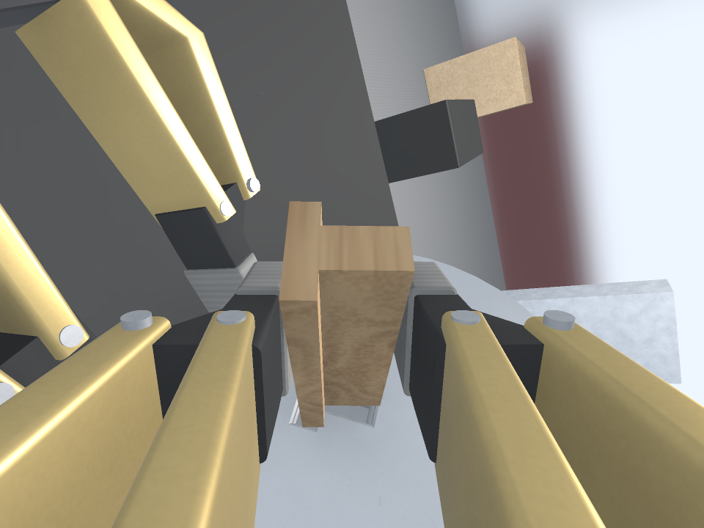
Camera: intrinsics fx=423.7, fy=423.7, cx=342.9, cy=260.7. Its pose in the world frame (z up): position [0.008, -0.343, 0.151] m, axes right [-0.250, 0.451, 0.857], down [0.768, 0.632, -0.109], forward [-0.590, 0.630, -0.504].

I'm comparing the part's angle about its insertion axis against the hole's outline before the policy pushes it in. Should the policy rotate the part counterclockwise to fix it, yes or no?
No.
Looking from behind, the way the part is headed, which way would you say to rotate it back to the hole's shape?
Clockwise.
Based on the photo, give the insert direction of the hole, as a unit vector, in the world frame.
[0.00, 0.82, -0.57]
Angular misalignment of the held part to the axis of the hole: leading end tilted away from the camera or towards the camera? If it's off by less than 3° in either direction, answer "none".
none
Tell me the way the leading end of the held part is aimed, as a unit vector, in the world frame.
[0.01, 0.88, -0.48]
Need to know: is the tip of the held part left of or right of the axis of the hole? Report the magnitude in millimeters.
Left, 0.1 mm
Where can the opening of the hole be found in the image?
[339, 395]
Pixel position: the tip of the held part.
[341, 388]
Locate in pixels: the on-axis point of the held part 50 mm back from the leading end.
[345, 310]
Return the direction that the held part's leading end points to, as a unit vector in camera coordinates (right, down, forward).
[-0.02, 0.61, 0.79]
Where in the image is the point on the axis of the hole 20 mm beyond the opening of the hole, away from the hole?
[346, 374]
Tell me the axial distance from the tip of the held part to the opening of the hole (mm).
6.7 mm
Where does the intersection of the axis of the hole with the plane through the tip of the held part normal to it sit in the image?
[342, 389]
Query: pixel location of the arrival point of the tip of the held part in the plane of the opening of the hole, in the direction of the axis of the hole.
[339, 395]
